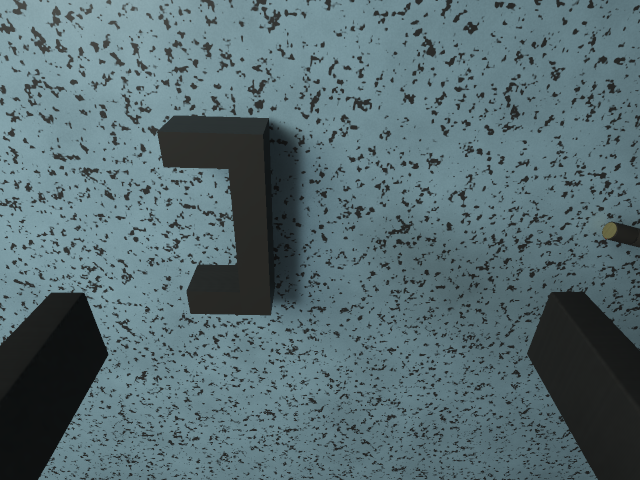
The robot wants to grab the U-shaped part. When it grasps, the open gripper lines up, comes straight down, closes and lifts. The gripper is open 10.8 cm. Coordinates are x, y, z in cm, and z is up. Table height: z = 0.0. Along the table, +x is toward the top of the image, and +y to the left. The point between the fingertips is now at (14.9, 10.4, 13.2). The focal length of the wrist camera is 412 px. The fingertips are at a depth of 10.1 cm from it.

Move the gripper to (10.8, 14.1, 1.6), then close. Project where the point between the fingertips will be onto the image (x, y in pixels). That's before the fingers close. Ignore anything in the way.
(249, 228)

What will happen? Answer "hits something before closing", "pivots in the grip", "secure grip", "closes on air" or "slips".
secure grip
